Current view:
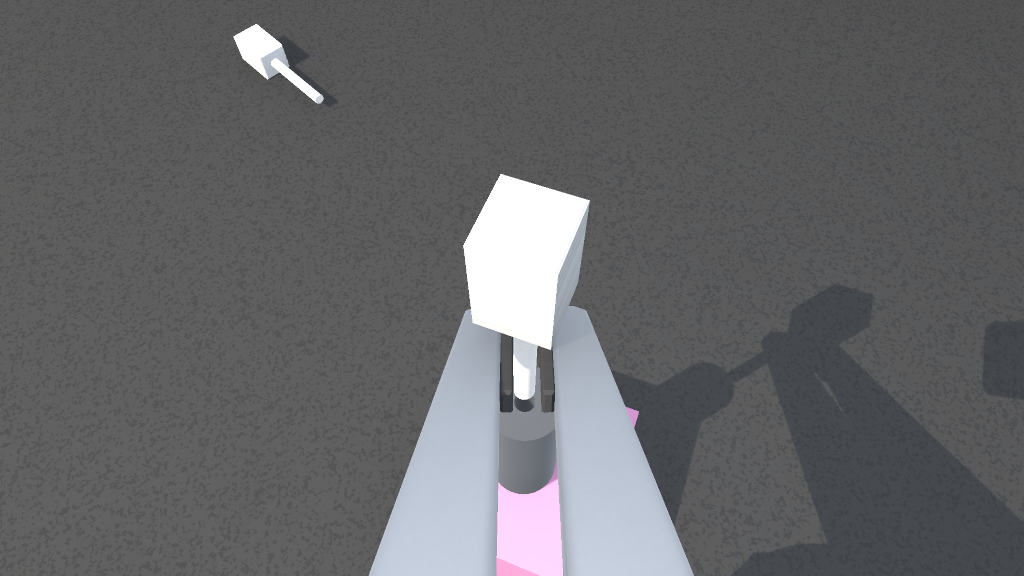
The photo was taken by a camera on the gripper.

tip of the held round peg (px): (524, 389)
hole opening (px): (524, 401)
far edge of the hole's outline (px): (524, 392)
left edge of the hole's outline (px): (514, 401)
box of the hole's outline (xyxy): [514, 392, 535, 411]
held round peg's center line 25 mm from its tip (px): (525, 333)
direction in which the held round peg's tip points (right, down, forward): [0.01, 0.52, 0.85]
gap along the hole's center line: 12 mm
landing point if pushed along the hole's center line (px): (523, 411)
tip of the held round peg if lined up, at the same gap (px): (525, 380)
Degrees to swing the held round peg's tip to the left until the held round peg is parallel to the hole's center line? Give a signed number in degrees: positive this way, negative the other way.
0
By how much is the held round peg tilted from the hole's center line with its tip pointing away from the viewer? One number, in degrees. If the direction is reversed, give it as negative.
0
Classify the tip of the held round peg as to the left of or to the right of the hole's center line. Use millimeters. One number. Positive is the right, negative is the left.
0
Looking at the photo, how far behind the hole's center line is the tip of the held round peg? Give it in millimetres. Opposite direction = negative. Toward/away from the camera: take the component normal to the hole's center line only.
-2
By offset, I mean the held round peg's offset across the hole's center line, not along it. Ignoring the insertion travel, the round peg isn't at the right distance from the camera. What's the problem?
It's too close to the camera.
